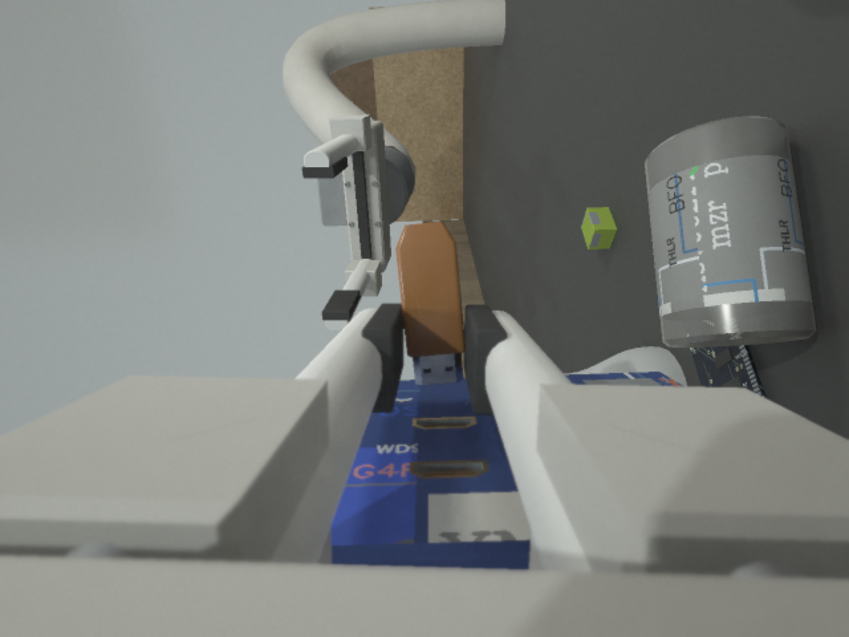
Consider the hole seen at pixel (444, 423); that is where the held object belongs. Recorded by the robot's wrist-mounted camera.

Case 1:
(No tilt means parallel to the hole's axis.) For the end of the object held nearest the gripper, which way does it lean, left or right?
left

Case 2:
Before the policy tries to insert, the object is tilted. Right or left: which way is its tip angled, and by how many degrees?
Right, 4 degrees

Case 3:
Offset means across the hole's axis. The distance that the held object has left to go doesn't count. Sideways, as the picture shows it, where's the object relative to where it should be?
Too far left

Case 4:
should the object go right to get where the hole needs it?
yes

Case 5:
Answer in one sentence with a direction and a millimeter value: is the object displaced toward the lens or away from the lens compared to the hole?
It is displaced 13.5 mm away from the lens.

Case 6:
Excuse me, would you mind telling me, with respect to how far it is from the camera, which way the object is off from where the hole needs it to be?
Too far from the camera
